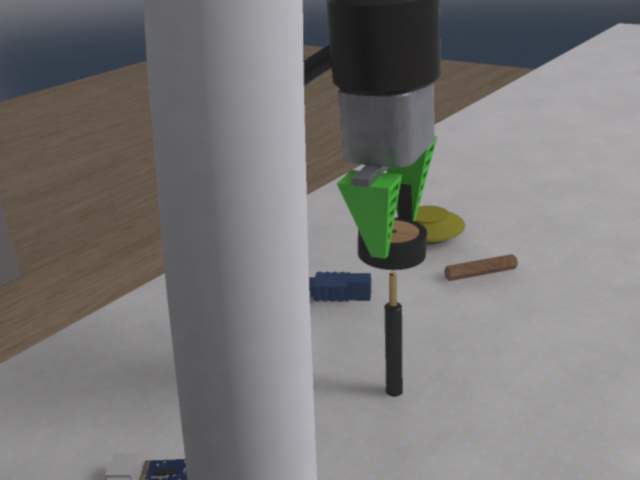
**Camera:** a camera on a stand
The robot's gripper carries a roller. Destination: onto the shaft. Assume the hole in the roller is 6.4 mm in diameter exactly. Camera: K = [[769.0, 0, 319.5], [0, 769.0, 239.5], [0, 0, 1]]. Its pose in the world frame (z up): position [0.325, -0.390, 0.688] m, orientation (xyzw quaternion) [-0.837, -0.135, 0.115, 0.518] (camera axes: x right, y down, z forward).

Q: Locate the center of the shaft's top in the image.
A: [392, 272]
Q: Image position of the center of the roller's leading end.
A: [391, 255]
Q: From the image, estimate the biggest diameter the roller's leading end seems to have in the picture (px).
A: 68 px
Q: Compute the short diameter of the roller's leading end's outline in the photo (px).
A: 30 px
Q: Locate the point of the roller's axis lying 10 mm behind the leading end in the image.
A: [392, 242]
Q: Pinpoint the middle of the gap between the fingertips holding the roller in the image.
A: [393, 238]
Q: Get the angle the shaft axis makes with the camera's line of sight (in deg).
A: 61.5°
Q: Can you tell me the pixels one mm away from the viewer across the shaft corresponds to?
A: 0.7
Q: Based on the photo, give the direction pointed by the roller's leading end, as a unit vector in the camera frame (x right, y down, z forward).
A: [0.01, 0.90, 0.43]
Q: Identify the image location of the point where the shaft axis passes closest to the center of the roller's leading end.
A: [392, 253]
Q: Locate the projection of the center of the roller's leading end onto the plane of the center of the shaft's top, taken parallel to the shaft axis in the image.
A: [391, 274]
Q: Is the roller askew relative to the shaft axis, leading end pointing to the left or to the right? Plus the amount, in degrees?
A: Left, 2.3°
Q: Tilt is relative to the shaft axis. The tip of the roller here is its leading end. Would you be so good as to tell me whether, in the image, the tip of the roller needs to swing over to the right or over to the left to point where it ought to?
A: It needs to swing 2.3° over to the right.
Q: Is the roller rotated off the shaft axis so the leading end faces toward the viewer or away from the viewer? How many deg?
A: Toward, 0.8°
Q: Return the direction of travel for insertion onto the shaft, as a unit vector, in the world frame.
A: [0.00, 0.00, -1.00]
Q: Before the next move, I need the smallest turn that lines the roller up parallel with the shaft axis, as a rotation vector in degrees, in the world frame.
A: [1, -2, 0]
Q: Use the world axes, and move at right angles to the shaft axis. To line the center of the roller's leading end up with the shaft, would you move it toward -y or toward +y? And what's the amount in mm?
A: +y, 3 mm
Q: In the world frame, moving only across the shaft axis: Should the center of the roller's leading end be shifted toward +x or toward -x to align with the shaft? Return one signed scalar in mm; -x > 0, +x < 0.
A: 0
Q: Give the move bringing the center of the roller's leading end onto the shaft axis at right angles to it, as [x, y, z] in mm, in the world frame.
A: [-0.1, 2.5, 0.0]
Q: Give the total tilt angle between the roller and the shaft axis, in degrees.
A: 2.4°
